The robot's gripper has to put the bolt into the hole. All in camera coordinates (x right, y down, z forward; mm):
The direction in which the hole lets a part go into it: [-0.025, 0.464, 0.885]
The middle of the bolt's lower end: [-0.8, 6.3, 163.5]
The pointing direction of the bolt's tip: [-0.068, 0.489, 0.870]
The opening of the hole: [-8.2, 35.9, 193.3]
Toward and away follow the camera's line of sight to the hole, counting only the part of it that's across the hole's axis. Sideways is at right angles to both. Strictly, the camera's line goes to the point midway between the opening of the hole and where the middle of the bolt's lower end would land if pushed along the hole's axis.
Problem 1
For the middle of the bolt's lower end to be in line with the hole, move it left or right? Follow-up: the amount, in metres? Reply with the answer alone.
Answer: 0.0064 m left
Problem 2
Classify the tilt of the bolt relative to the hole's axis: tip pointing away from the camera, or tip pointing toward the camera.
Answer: toward
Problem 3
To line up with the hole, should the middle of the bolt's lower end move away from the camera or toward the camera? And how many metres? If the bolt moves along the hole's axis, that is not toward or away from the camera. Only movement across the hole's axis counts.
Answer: 0.0124 m toward
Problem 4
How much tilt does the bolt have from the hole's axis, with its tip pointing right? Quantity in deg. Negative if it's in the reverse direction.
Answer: -2
